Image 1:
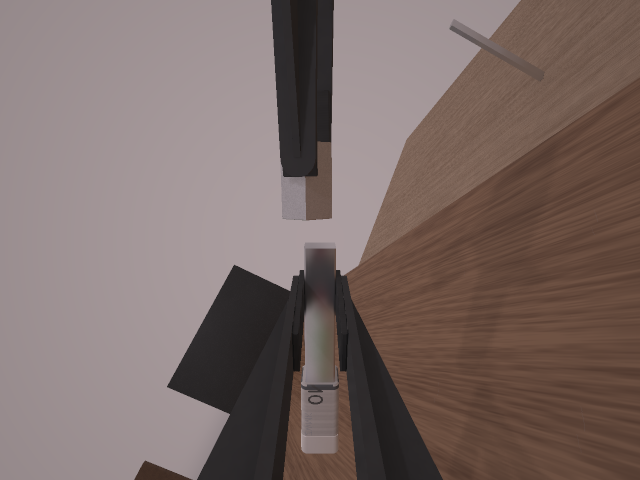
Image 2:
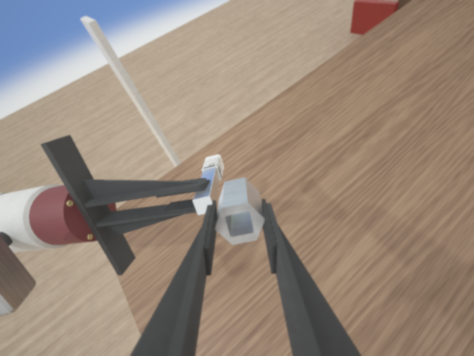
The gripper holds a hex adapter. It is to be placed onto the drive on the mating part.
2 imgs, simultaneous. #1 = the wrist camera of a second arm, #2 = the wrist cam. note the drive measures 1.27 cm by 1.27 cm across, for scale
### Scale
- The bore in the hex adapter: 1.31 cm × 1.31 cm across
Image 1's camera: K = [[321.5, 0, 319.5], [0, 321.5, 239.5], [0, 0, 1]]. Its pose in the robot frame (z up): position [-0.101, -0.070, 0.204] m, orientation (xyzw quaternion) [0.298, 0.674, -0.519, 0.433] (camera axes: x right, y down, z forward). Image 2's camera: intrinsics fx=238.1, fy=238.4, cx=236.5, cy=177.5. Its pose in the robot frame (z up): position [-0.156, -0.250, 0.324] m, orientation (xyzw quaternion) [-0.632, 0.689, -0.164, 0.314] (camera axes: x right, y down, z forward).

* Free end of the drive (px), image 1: [319, 245]
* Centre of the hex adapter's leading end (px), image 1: [308, 217]
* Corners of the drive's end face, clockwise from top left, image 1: [305, 242], [334, 242], [336, 248], [303, 248]
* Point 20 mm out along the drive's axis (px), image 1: [319, 195]
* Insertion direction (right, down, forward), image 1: [0.00, 0.98, 0.19]
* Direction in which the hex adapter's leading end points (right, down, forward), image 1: [0.01, 0.98, 0.18]
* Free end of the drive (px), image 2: [203, 205]
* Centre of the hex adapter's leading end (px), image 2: [238, 195]
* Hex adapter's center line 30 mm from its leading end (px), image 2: [239, 220]
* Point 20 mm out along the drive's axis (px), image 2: [199, 221]
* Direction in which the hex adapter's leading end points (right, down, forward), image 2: [-0.01, -0.37, 0.93]
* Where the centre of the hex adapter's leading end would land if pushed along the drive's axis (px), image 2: [238, 189]
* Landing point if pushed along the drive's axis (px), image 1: [308, 234]
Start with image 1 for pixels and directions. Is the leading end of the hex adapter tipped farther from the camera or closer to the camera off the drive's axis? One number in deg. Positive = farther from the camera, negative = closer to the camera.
-1
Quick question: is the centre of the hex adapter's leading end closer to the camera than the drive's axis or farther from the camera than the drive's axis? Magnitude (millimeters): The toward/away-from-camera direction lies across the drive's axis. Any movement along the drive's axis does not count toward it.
Farther, 27 mm
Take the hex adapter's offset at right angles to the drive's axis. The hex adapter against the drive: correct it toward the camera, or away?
toward the camera
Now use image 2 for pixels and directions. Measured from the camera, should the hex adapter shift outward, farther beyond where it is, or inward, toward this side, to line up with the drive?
Outward
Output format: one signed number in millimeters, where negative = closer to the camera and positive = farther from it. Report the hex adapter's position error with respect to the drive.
-16
